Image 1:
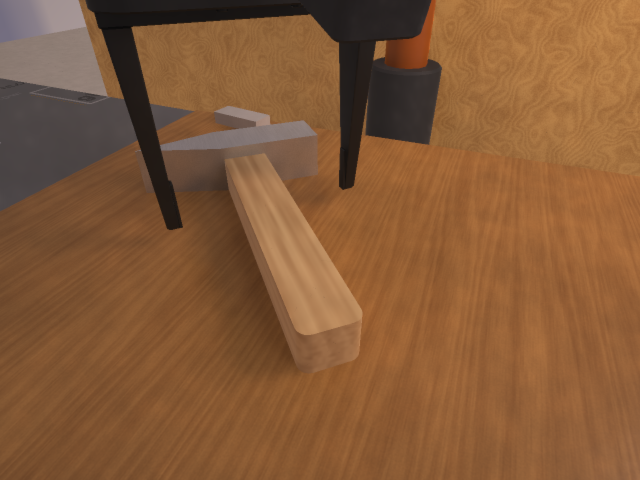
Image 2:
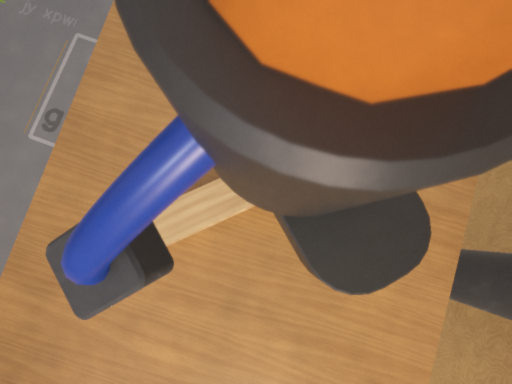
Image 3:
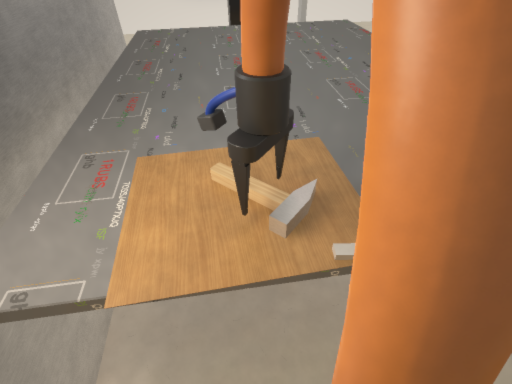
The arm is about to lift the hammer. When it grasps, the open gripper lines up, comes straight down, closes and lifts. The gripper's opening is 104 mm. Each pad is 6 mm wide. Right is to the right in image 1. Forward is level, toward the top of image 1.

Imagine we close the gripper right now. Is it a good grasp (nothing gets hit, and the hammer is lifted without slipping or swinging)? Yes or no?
No
